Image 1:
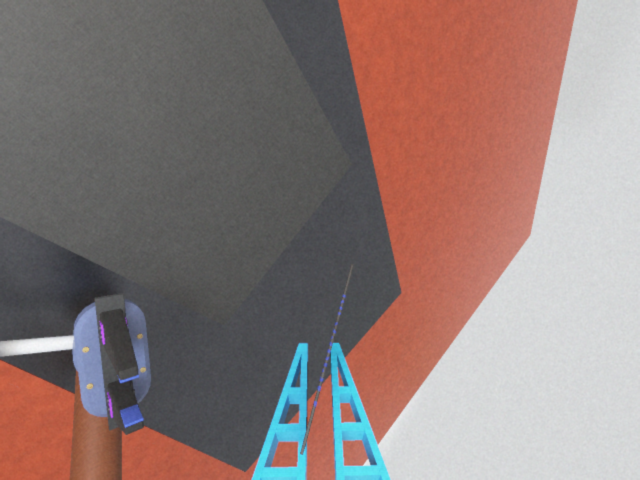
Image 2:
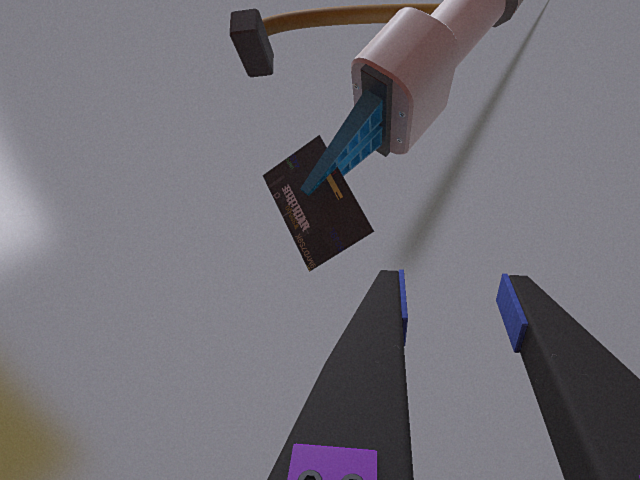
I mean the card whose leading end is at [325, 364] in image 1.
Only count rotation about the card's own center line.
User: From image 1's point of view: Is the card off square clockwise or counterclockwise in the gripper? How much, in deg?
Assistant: 17 deg clockwise
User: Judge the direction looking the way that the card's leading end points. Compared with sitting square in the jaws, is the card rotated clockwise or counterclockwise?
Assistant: Clockwise
